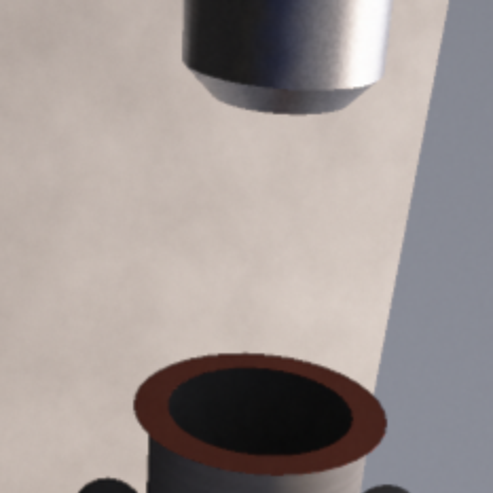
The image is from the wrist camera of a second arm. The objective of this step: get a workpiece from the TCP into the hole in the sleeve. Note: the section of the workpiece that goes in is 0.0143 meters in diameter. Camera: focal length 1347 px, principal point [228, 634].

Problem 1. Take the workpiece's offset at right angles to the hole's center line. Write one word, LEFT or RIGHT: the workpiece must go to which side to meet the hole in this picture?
RIGHT

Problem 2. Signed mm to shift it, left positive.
-0.7 mm

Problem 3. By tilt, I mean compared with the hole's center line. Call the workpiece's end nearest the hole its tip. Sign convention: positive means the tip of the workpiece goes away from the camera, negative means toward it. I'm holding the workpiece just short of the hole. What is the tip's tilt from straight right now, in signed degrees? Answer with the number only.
-2

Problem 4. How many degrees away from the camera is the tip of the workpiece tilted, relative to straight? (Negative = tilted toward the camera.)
-2°

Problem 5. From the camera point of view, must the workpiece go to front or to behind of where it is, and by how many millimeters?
To front, 4.2 mm

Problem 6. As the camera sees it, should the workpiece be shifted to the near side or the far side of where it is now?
the near side

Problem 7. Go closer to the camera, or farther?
Closer.
